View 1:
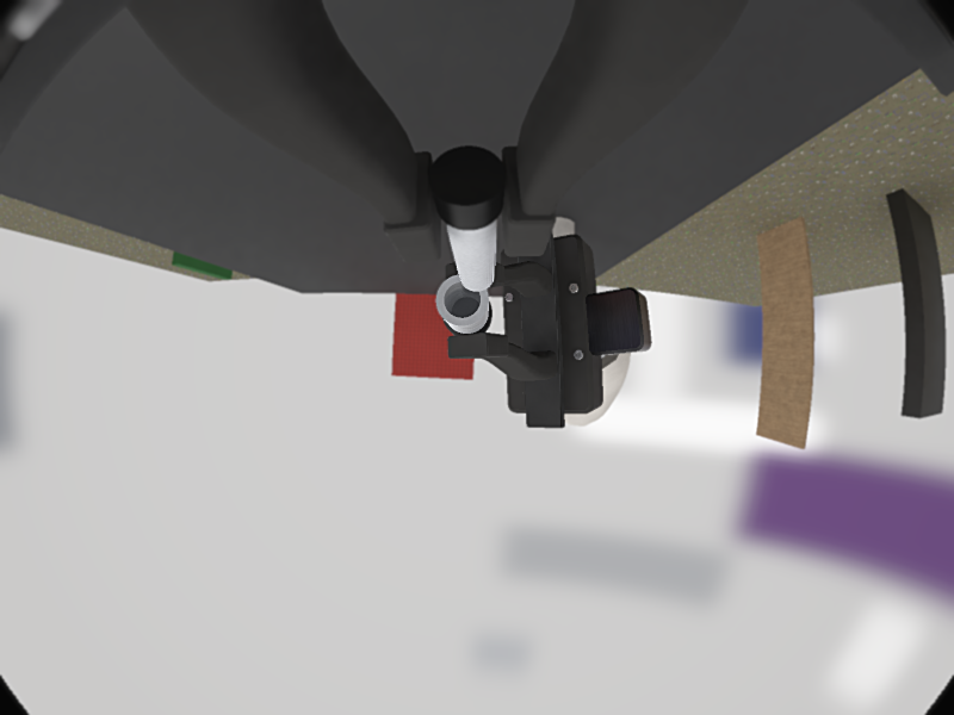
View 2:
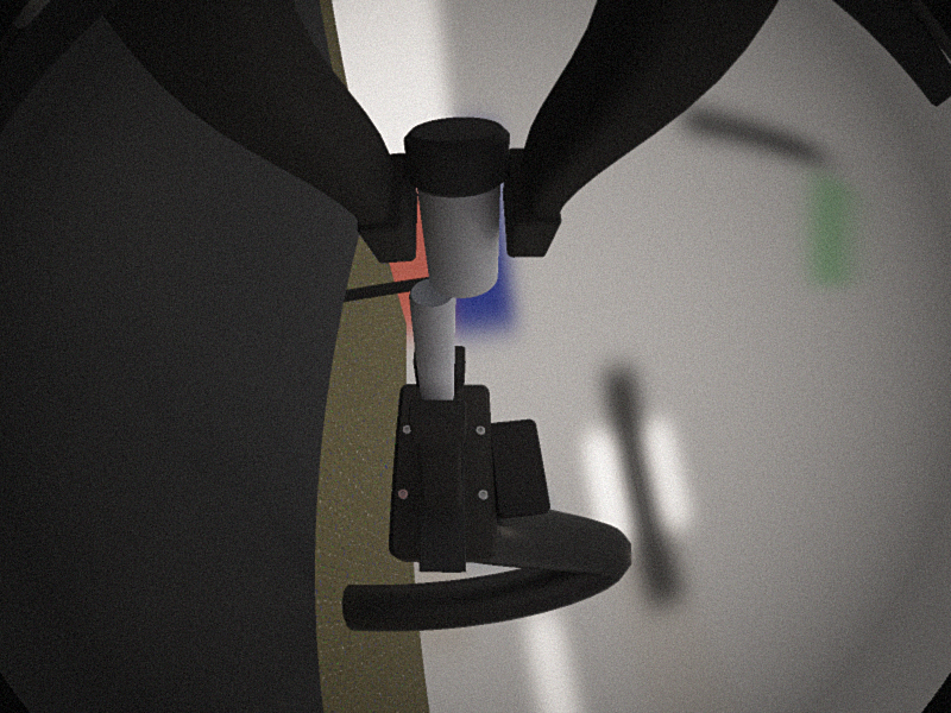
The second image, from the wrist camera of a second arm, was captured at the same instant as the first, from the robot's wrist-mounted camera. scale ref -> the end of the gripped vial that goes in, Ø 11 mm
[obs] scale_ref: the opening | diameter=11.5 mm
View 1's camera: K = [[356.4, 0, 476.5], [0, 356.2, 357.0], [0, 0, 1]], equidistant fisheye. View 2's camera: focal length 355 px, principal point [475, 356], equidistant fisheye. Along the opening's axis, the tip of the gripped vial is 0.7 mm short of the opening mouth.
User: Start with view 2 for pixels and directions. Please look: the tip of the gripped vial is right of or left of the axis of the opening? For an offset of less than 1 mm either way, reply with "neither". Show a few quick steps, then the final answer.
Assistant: Tip at [432, 292], opening at [463, 274]
Gap along the axis ≈ 0.7 mm
Pushed straight in, it lands at [431, 289]
Its miss has a component of 32.7 px left
Scale that way ≈ 4.26 px/mm
Offset = 32.7 / 4.26 = 7.7 mm
Final answer: left

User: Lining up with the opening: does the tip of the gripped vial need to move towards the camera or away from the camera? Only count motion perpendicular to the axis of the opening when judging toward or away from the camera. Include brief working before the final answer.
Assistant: Tip at [432, 292], opening at [463, 274]
Gap along the axis ≈ 0.7 mm
Pushed straight in, it lands at [431, 289]
Its miss has a component of 11.8 px towards the camera
Scale that way ≈ 2.73 px/mm
Offset = 11.8 / 2.73 = 4.3 mm
Final answer: away

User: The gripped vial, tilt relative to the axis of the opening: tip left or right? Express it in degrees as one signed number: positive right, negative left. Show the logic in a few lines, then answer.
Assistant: Tip at [432, 292]
30 mm back along its center line: [435, 367]
If it were straight, that would be at [443, 367]
The difference has a component of 7.4 px left
At about 3.37 px/mm, that's 7.4 / 3.37 = 2.2 mm
Its tail end leans asin(2.2 / 30) = 4° that way, so its tip points right
Final answer: 4

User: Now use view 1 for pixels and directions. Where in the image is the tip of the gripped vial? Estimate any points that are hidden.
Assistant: [477, 275]

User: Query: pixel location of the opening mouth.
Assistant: [462, 299]

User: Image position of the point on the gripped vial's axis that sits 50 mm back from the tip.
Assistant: [468, 187]

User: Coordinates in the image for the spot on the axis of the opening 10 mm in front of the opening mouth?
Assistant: [459, 293]

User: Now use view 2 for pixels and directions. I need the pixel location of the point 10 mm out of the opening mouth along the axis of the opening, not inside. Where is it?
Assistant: [464, 304]

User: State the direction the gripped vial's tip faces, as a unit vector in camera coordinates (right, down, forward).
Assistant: [0.06, -0.61, -0.79]

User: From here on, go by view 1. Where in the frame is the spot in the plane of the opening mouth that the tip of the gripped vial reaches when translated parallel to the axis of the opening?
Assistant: [477, 276]

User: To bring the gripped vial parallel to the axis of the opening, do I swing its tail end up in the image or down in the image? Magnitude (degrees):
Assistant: down, 4°

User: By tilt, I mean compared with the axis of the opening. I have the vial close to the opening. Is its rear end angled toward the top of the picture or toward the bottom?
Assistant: Top

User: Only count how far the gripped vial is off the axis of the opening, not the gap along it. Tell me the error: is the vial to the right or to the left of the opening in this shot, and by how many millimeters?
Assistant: To the right, 4.6 millimeters

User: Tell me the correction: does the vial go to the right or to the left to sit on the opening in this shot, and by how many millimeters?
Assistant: To the left, 4.6 millimeters
